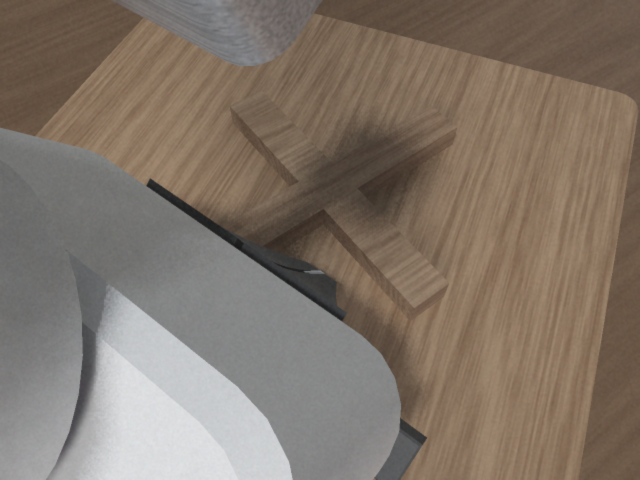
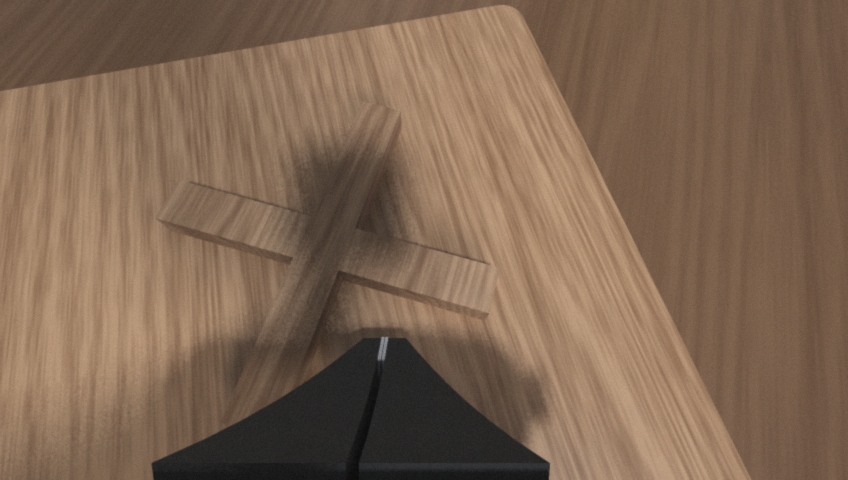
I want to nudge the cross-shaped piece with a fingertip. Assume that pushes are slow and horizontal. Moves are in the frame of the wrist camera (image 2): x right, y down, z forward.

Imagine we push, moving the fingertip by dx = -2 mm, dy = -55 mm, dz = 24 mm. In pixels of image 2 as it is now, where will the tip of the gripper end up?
(386, 193)

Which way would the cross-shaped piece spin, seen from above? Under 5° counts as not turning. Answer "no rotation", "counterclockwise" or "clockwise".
counterclockwise

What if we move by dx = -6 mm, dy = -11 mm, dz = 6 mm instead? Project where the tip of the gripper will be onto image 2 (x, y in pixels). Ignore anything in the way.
(367, 320)
